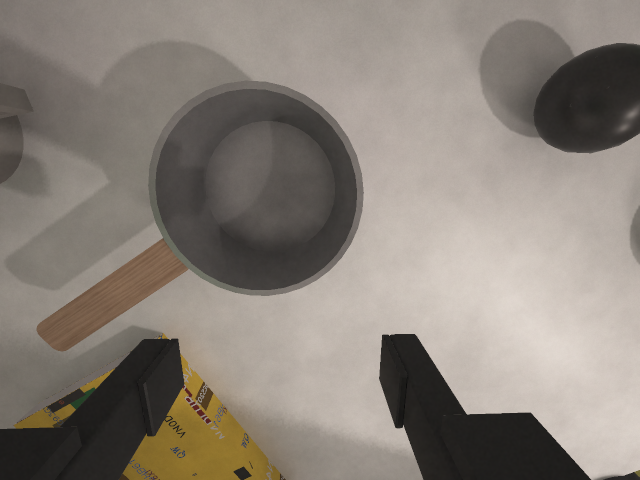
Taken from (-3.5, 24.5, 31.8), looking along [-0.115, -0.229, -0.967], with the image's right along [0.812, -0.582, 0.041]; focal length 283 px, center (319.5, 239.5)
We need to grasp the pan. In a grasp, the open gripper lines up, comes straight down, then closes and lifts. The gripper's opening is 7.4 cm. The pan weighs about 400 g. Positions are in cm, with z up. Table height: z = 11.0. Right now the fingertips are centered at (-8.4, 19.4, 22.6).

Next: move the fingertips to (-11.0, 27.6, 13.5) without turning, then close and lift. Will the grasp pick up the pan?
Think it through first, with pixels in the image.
Open fingertips: (121, 195) and (241, 195)
Their height above the table: 2.5 cm
Way in: clear.
The fingers overlap it by 3.2 cm from their tips.
Width at the pads: 0.6 cm
Once gripped, the pads press on it about 5° from head-on.
Weight: about 400 g
Center of mass: (257, 198), 4.5 cm horizontally from the middle of where it's gripped
The pads can hold that.
Answer: Yes.

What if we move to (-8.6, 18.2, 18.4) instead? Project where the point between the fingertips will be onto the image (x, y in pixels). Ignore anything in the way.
(300, 323)

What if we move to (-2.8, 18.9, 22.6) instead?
(418, 285)

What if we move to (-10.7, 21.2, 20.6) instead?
(220, 328)

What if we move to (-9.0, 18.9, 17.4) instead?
(288, 308)
